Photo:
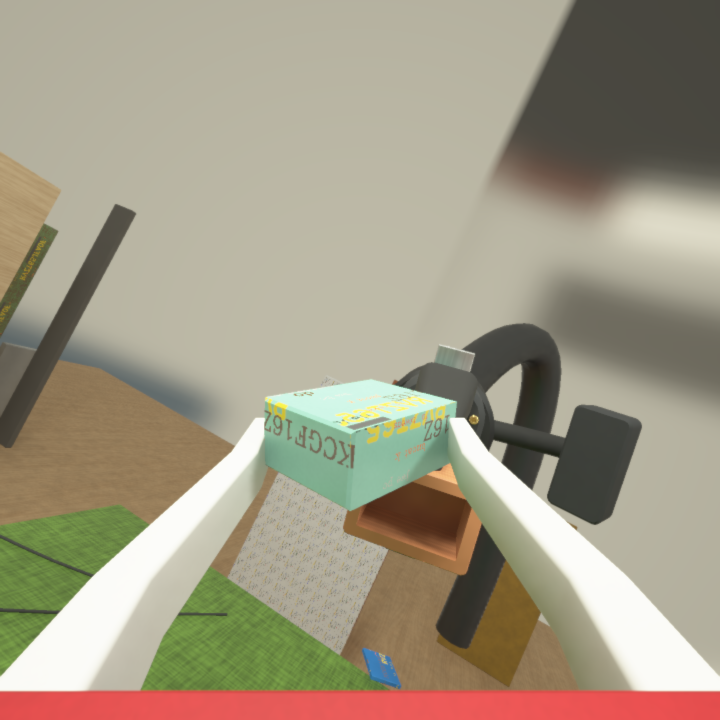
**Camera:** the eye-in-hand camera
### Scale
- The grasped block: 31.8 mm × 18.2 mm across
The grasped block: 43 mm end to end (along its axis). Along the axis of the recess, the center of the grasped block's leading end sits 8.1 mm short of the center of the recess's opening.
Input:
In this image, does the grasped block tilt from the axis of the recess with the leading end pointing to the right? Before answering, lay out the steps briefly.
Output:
Leading end at (409, 418)
30 mm back along its center line: (340, 438)
If it were straight, that would be at (395, 442)
The difference has a component of 54.7 px to the left
At about 4.0 px/mm, that's 54.7 / 4.0 = 13.7 mm
Its back end leans asin(13.7 / 30) = 27° that way, so its leading end points to the right
=> Yes
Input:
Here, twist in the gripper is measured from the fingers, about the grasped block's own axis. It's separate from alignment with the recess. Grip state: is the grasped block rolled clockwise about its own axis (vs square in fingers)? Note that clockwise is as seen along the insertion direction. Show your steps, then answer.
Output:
Across its leading end, its midline runs from (406, 443) to (411, 391)
Square in the fingers, that would run from (409, 444) to (409, 391)
So it's rolled about 6° clockwise
=> Yes
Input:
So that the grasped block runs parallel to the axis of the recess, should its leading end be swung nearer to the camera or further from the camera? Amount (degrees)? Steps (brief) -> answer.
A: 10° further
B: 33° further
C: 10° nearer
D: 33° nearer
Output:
Leading end at (409, 418)
30 mm back along its center line: (340, 438)
If it were straight, that would be at (395, 442)
The difference has a component of 21.2 px further from the camera
At about 3.89 px/mm, that's 21.2 / 3.89 = 5.4 mm
Its back end leans asin(5.4 / 30) = 10° that way, so its leading end points nearer to the camera
=> A
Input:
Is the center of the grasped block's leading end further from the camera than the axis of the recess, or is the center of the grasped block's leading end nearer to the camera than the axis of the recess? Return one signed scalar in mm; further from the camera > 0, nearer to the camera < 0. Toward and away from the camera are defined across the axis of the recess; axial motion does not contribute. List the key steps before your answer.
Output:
Leading end at (409, 418), recess at (412, 514)
Gap along the axis ≈ 8.1 mm
Pushed straight in, it lands at (412, 413)
Its miss has a component of 93.3 px nearer to the camera
Scale that way ≈ 2.94 px/mm
Offset = 93.3 / 2.94 = 31.7 mm
=> -31.7
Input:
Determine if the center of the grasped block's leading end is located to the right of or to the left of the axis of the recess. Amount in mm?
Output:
11.2 mm left
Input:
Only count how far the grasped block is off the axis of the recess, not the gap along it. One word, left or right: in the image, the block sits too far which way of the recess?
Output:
left
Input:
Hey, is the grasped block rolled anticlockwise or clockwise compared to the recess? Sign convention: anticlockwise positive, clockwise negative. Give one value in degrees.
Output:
8
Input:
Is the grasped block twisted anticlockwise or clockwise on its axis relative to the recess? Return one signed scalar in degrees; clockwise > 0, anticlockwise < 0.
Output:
-8
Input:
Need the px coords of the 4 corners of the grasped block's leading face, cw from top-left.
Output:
(374, 381), (455, 403), (449, 459), (370, 430)
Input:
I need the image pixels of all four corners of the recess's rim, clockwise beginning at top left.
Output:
(371, 468), (473, 502), (455, 561), (356, 525)
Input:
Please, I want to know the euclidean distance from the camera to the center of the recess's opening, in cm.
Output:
15.4 cm
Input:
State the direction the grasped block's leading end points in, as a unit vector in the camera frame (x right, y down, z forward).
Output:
[0.67, -0.08, 0.74]
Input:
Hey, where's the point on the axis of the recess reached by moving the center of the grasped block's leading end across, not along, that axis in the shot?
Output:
(410, 524)
